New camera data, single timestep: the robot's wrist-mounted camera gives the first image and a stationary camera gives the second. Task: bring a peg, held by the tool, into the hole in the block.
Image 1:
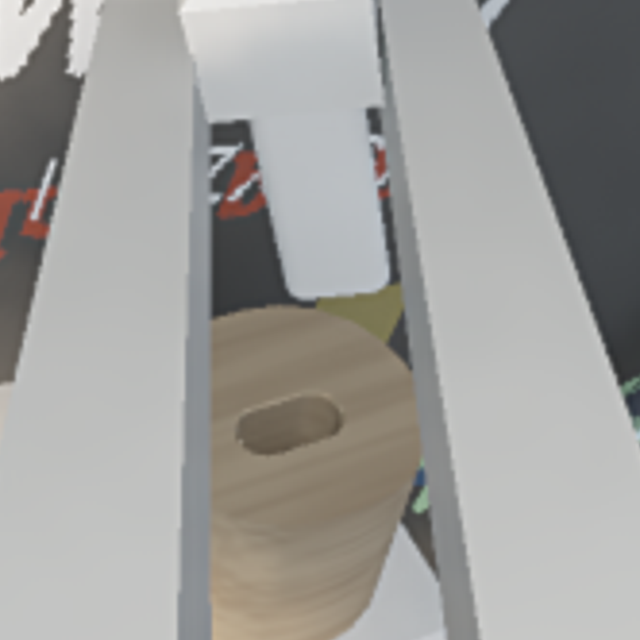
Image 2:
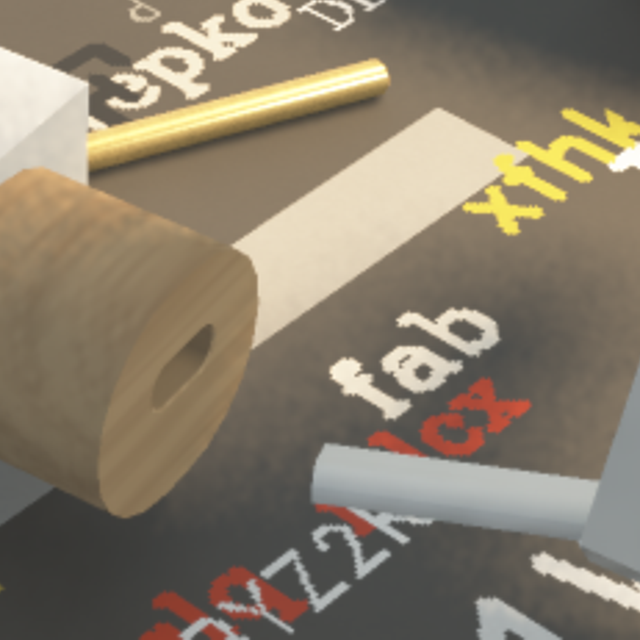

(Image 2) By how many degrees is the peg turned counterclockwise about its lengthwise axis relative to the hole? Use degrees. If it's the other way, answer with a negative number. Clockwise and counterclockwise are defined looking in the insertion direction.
-26.0
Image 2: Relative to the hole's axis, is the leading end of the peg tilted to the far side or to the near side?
near side
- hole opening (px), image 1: (290, 422)
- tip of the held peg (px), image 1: (337, 276)
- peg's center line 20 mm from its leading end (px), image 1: (312, 141)
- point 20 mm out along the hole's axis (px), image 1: (333, 268)
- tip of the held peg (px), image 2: (319, 472)
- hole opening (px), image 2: (183, 368)
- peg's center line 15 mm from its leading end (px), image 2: (490, 497)
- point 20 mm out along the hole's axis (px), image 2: (377, 455)
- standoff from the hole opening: 15.9 mm
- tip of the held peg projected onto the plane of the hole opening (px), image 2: (167, 403)
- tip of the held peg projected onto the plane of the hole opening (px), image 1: (303, 396)
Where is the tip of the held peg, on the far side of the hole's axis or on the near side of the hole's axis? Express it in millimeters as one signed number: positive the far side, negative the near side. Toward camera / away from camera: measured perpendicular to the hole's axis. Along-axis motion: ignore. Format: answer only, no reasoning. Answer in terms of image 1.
3.4
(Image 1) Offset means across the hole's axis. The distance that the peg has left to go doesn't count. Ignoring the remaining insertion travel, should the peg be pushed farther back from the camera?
No.
